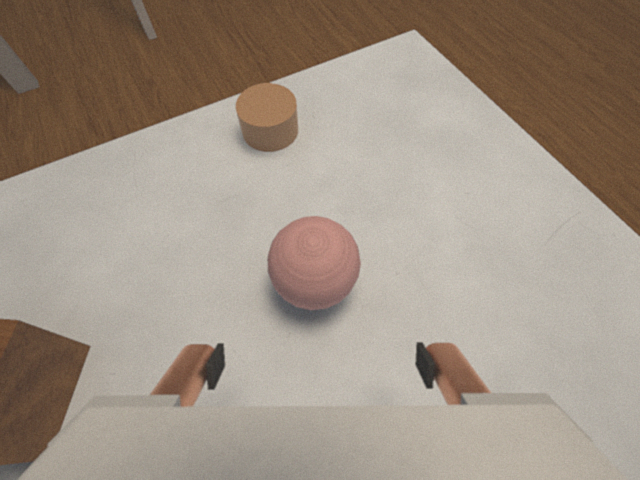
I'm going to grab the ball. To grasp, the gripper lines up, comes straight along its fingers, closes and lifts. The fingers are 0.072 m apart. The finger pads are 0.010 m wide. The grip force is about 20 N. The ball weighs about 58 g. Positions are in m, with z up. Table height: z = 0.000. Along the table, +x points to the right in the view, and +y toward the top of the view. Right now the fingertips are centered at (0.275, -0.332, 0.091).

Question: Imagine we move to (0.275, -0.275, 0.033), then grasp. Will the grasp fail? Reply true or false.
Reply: false
